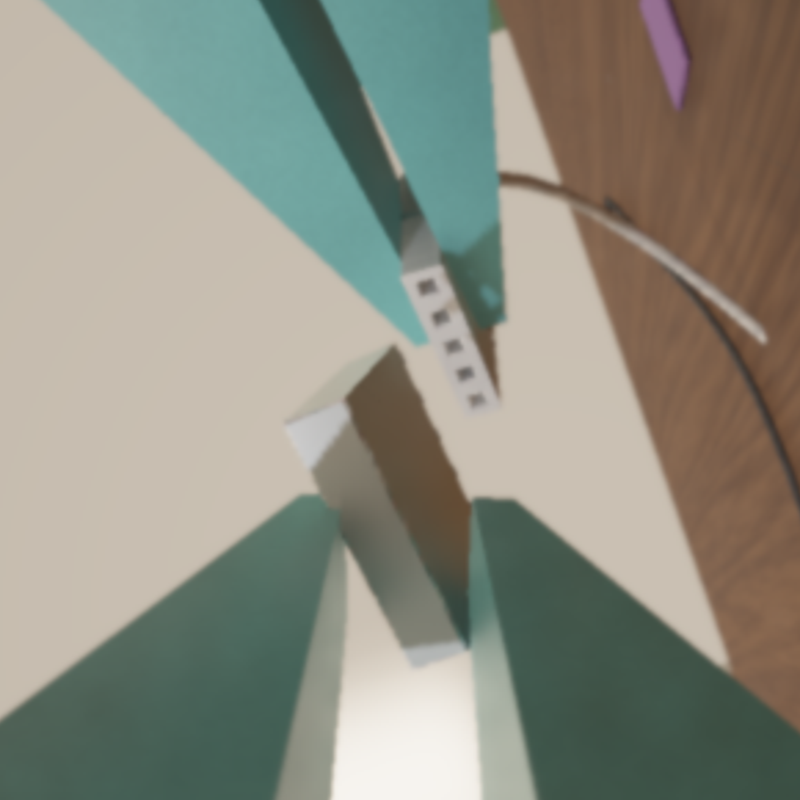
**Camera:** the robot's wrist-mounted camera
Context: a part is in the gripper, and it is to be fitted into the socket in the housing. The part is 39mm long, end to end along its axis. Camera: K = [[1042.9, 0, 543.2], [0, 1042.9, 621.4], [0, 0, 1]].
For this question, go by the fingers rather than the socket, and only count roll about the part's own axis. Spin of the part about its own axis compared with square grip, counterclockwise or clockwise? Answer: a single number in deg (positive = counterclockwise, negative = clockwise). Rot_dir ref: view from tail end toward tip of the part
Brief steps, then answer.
Across its tip, its midline runs from [395, 353] to [469, 512]
Square in the fingers, that would run from [435, 346] to [432, 517]
So it's rolled about 26° counterclockwise
Final answer: 26
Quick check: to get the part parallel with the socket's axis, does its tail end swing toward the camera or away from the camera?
Away
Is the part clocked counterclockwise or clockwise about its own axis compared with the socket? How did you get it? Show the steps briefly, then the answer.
Across its tip, its midline runs from [395, 353] to [469, 512]
Matched to the socket, that would run from [405, 350] to [460, 515]
So it's rolled about 7° counterclockwise
Final answer: Counterclockwise
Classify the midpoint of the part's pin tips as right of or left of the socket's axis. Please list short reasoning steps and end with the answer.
Tip at [434, 435], socket at [454, 347]
Gap along the axis ≈ 17.0 mm
Pushed straight in, it lands at [431, 345]
Its miss has a component of 23.4 px left
Scale that way ≈ 7.44 px/mm
Offset = 23.4 / 7.44 = 3.1 mm
Final answer: Left
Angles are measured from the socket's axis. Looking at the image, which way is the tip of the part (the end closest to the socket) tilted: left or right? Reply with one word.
right
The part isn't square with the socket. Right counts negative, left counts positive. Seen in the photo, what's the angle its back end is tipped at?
7°
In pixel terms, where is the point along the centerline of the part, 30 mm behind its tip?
[395, 512]
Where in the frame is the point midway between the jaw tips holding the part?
[408, 551]
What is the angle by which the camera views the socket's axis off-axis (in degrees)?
40°
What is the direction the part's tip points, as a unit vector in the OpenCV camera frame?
[0.03, -0.42, 0.91]
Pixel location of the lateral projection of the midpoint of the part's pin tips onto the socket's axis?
[459, 437]
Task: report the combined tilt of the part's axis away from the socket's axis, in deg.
31°
